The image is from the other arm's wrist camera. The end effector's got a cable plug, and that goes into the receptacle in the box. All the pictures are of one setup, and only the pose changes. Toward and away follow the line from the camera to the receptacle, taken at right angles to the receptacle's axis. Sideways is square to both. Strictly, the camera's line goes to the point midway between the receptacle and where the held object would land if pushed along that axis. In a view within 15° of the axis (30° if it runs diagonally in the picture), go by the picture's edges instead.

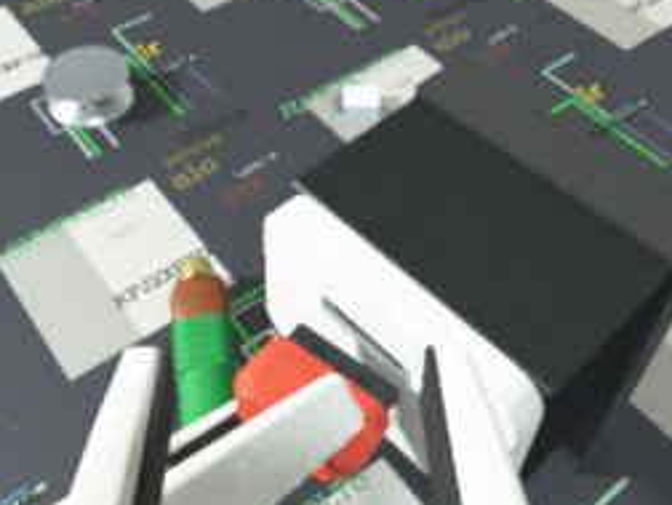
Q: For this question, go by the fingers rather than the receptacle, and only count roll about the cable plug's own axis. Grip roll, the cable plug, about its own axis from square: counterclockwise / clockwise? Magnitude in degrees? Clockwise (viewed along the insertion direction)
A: counterclockwise, 31°
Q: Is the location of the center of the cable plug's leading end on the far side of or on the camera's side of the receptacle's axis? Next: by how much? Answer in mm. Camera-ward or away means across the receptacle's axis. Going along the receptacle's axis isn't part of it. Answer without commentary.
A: camera's side, 1 mm
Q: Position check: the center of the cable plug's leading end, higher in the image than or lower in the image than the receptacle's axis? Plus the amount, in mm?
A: lower, 2 mm
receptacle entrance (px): [363, 338]
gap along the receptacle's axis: 9 mm

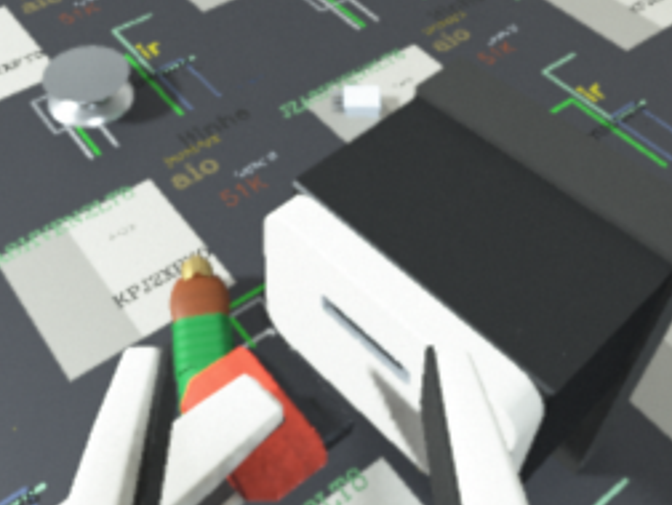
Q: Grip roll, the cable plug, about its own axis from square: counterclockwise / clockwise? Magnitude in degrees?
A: 0°
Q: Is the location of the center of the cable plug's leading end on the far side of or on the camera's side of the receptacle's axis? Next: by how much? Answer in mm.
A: camera's side, 3 mm
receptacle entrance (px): [363, 338]
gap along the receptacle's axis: 21 mm

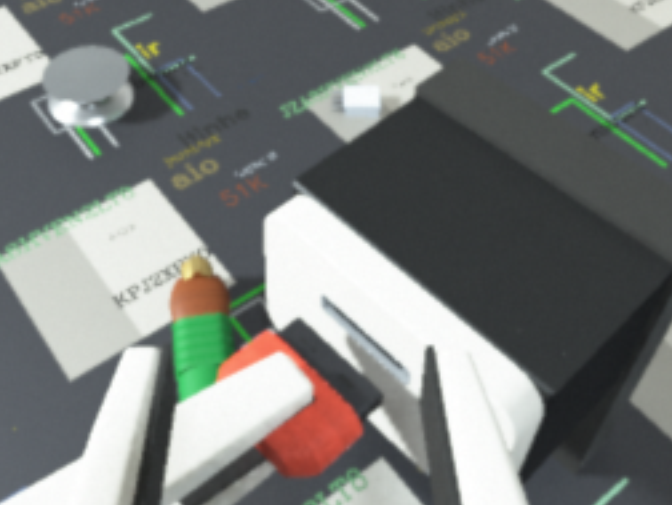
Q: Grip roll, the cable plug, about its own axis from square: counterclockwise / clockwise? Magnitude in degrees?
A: 0°
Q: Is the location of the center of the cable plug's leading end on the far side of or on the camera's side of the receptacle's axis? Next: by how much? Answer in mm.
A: 0 mm
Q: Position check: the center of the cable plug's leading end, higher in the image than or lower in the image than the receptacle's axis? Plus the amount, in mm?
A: 0 mm
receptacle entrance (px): [363, 338]
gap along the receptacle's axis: 10 mm

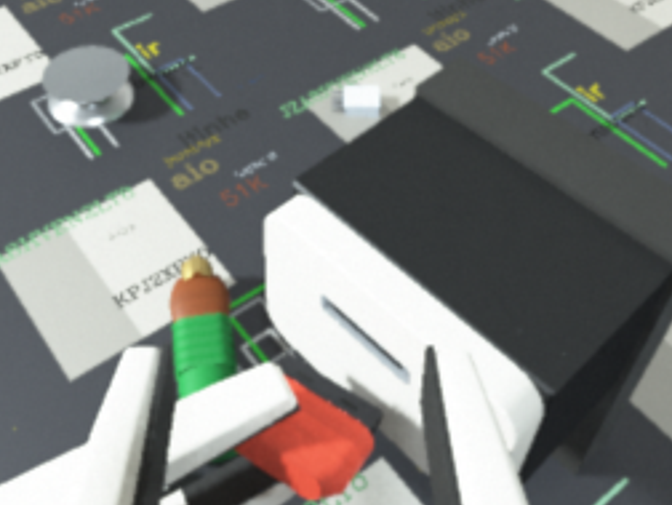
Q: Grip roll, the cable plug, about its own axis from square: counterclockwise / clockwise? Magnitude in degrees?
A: clockwise, 23°
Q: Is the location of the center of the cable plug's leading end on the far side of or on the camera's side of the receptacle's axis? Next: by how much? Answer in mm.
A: far side, 18 mm
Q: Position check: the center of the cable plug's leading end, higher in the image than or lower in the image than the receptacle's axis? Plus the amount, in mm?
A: lower, 5 mm
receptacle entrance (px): [363, 338]
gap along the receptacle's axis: 10 mm

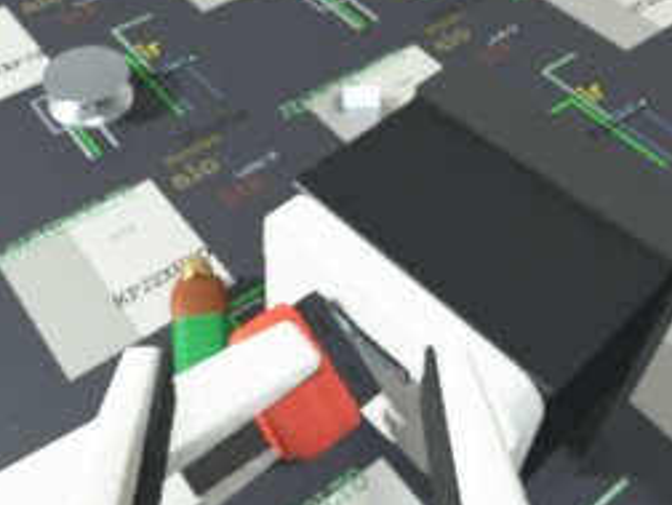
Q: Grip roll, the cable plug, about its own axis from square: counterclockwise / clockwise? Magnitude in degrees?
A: clockwise, 30°
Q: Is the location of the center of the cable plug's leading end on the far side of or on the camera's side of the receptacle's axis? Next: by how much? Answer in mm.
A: 0 mm
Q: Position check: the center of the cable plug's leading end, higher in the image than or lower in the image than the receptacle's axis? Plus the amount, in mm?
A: higher, 2 mm
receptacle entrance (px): [363, 338]
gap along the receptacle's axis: 5 mm

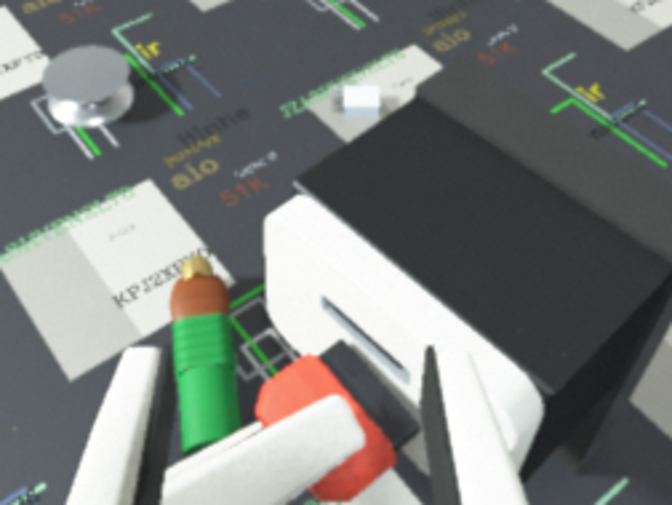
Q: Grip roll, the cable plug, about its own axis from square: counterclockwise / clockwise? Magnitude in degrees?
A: counterclockwise, 27°
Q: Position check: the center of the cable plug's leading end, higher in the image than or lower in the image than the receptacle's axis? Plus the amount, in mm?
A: lower, 12 mm
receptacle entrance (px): [363, 338]
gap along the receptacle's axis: 3 mm

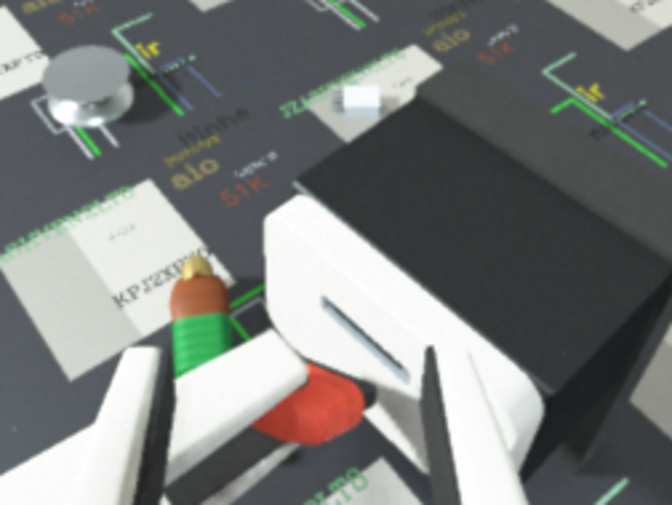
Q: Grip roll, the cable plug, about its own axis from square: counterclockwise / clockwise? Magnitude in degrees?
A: counterclockwise, 21°
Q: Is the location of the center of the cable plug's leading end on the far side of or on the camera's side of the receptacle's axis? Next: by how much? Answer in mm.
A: far side, 3 mm
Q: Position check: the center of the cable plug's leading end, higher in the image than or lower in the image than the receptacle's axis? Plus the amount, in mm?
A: lower, 1 mm
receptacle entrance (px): [363, 338]
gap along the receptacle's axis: 15 mm

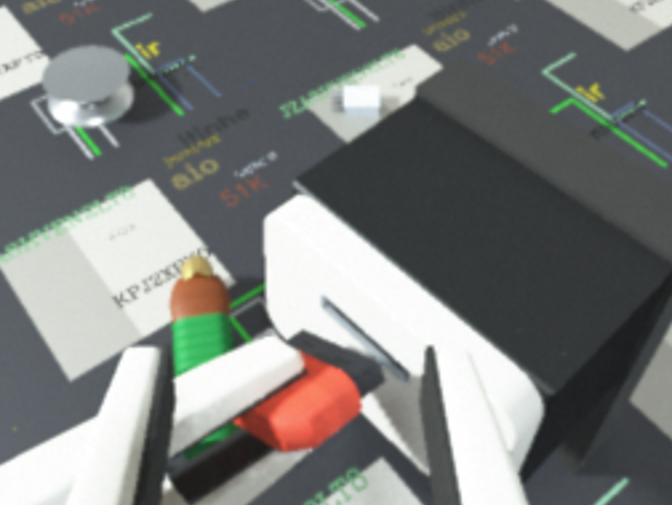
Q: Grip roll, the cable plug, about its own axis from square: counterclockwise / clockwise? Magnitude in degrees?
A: 0°
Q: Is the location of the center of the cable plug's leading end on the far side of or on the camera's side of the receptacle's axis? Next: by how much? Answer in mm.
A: camera's side, 3 mm
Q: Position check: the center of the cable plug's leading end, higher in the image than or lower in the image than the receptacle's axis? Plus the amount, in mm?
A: higher, 1 mm
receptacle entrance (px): [363, 338]
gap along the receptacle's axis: 9 mm
